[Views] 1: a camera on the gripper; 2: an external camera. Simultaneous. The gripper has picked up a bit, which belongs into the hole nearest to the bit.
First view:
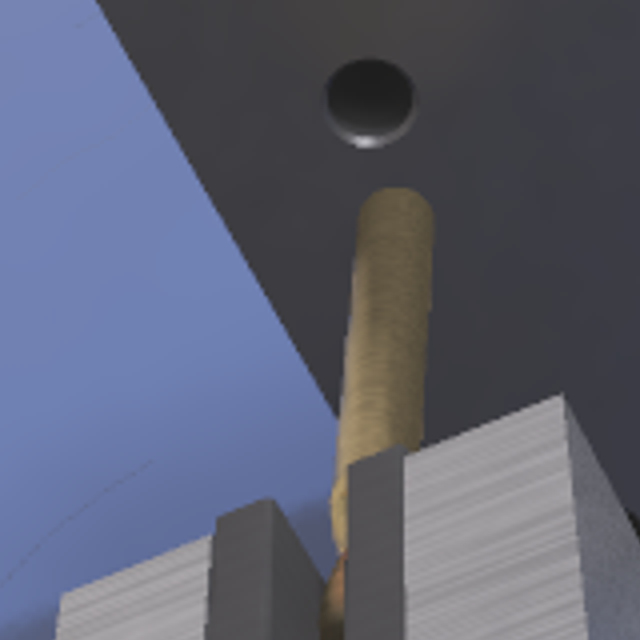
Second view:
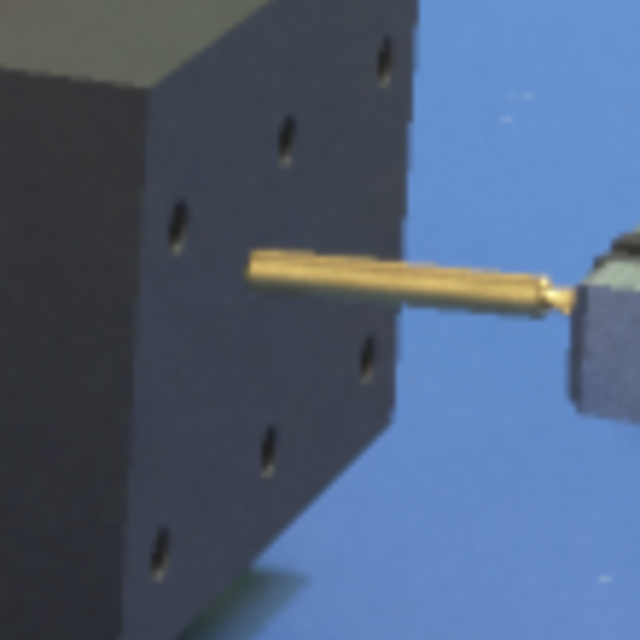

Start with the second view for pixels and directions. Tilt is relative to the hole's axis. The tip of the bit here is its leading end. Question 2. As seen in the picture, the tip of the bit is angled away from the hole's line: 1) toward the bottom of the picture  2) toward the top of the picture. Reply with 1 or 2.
1
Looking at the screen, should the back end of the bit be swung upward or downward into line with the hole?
downward
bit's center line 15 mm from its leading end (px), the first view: (382, 388)
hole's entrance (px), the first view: (369, 102)
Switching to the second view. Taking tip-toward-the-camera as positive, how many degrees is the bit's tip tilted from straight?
-2 degrees
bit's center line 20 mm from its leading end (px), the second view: (497, 293)
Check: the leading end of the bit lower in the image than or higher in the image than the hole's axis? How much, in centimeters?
lower, 0.26 cm
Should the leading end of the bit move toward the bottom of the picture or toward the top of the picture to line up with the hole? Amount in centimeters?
up, 0.26 cm
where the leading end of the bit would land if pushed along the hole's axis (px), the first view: (395, 150)
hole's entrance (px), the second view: (178, 226)
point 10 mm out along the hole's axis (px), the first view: (370, 213)
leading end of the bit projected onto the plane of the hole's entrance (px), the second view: (176, 259)
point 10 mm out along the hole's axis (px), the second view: (301, 243)
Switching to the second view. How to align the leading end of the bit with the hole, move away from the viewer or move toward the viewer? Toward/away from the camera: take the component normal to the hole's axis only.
toward
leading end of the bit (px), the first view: (396, 217)
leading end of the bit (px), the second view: (251, 270)
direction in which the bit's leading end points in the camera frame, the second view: [-0.97, -0.06, 0.24]
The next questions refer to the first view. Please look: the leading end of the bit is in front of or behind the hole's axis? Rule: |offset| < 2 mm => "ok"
behind
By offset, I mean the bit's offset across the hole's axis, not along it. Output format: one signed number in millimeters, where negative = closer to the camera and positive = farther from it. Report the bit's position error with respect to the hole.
2.4
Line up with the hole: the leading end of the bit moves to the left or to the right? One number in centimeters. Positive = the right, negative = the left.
-0.12
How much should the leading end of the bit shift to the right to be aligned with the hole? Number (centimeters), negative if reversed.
-0.12
